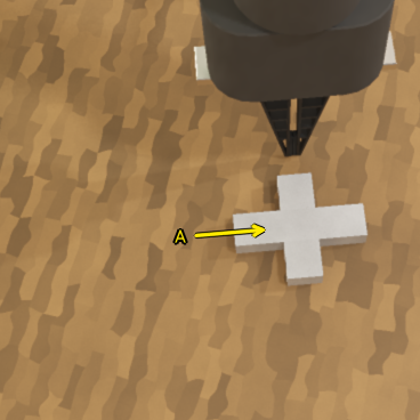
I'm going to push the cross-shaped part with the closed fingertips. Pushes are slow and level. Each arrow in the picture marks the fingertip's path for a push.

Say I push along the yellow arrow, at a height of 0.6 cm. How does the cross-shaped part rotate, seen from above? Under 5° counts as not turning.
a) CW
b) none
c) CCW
b
